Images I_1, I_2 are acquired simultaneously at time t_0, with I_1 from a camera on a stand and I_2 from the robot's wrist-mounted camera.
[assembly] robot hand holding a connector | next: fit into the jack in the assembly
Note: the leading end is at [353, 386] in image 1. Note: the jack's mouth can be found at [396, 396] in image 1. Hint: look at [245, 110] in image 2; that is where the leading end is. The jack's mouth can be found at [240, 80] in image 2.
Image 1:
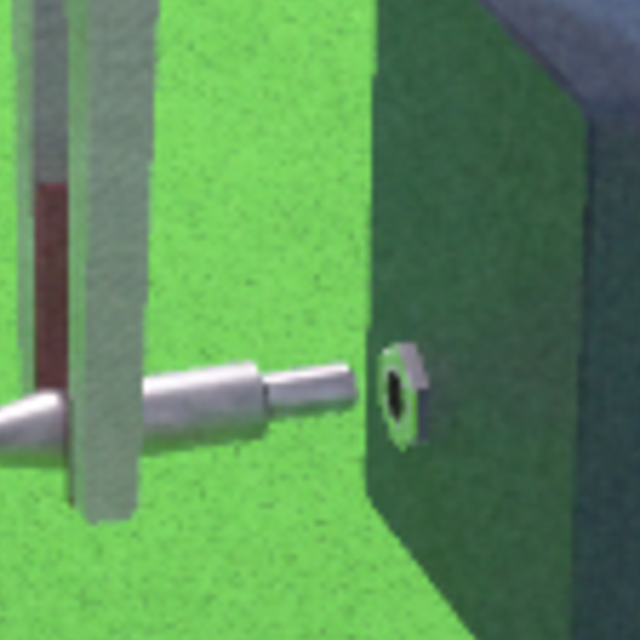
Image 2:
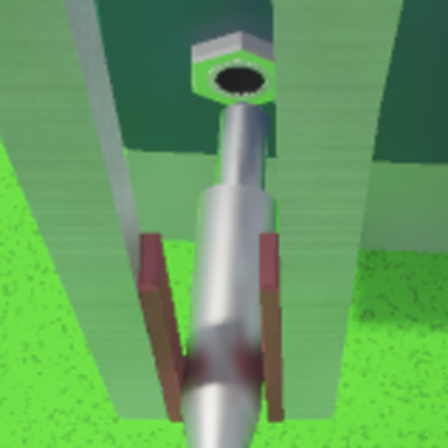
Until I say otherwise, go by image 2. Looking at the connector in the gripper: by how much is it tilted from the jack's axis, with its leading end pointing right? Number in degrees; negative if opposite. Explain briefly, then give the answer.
Leading end at [245, 110]
30 mm back along its center line: [224, 367]
If it were straight, that would be at [237, 362]
The difference has a component of 12.5 px left
At about 9.32 px/mm, that's 12.5 / 9.32 = 1.3 mm
Its rear end leans asin(1.3 / 30) = 2° that way, so its leading end points right
Final answer: +2

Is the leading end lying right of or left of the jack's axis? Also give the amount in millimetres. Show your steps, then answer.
Leading end at [245, 110], jack at [240, 80]
Gap along the axis ≈ 5.2 mm
Pushed straight in, it lands at [247, 69]
Its miss has a component of 6.6 px right
Scale that way ≈ 8.85 px/mm
Offset = 6.6 / 8.85 = 0.7 mm
Final answer: Right, 0.7 mm

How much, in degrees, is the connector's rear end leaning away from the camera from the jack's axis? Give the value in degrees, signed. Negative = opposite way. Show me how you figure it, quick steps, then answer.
If it were straight, the connector would be seen about 58° from end-on
It's seen about 61° from end-on
Its rear end leans 61 - 58 = 3° away from the camera, so its leading end points towards the camera
Final answer: +3

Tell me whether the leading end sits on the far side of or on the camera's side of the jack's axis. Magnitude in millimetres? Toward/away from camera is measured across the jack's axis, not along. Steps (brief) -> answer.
Image 2: leading end at [245, 110], jack at [240, 80]
Image 1: leading end at [353, 386], jack at [396, 396]
Let g be the gap along the axis, d the offset away from image 2's camera, and s the offset to the right in image 2
s ≈ 0.7 mm
In image 2 it looks 3.1 mm out along the axis: 0.84 g + 0.54 d = 3.1
In image 1 it looks -1.7 mm across the axis (down is positive): 0.89 d + 0.45 s = -1.7
Solving: g = 5.1 mm, d = -2.3 mm
Final answer: Camera's side, 2.3 mm
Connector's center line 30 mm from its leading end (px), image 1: [87, 425]
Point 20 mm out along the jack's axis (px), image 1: [222, 417]
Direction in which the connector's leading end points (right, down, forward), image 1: [0.98, -0.14, 0.17]
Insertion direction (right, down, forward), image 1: [0.97, -0.11, 0.23]
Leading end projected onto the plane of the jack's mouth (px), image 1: [398, 380]
